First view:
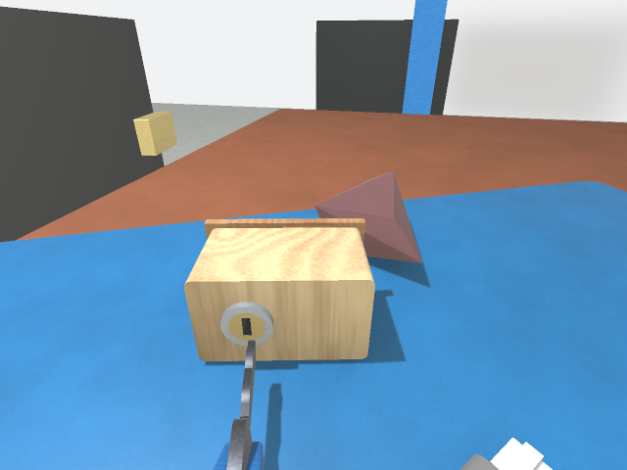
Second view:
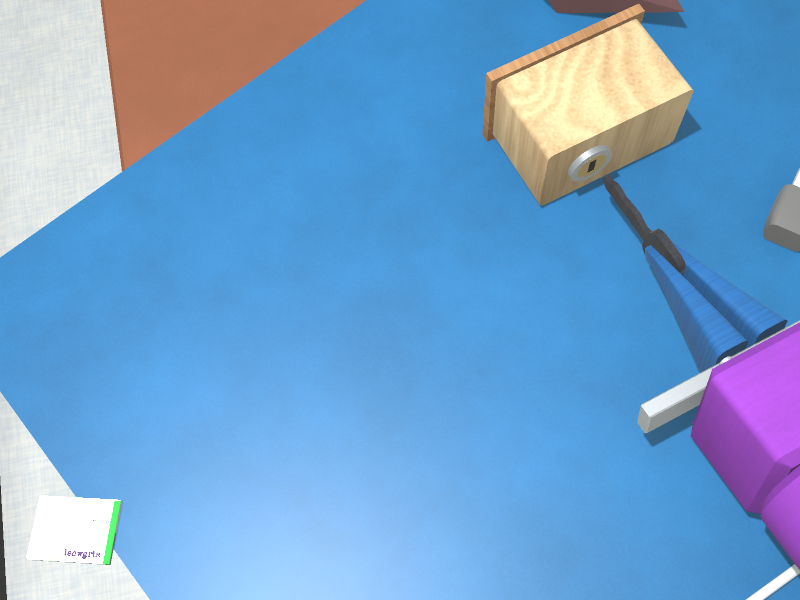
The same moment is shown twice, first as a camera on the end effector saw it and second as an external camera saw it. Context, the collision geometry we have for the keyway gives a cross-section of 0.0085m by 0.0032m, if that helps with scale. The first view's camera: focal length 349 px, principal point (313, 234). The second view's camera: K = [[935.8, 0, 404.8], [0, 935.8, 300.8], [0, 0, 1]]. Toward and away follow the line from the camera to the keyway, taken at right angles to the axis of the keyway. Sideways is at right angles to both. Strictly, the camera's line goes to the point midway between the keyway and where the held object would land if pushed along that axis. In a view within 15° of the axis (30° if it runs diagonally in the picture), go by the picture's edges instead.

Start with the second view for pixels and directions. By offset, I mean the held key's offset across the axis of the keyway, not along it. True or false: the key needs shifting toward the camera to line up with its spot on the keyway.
True

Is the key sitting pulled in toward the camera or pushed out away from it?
Pushed out away from the camera, 2.2 mm.
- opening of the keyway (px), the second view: (591, 166)
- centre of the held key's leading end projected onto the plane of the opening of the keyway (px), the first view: (254, 329)
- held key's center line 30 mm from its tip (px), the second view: (648, 235)
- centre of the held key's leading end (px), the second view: (605, 176)

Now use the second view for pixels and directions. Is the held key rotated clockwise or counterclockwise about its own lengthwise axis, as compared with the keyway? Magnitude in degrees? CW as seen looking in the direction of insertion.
0°
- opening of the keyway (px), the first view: (246, 327)
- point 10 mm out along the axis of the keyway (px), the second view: (604, 184)
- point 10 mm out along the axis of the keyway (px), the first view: (242, 347)
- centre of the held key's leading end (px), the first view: (252, 342)

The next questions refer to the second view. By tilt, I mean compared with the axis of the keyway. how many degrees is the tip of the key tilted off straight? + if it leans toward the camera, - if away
+6°

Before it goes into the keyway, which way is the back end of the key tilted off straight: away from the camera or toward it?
The back end is tilted 6° away from the camera.
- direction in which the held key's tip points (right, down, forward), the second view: [-0.51, -0.81, 0.28]
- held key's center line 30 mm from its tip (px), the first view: (244, 427)
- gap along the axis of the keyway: 6.5 mm
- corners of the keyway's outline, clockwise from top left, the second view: (589, 162), (596, 159), (593, 169), (587, 173)
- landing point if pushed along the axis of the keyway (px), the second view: (597, 164)

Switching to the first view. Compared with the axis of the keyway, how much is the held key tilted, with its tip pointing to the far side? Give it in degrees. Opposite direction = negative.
-4

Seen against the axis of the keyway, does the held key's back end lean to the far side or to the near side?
far side
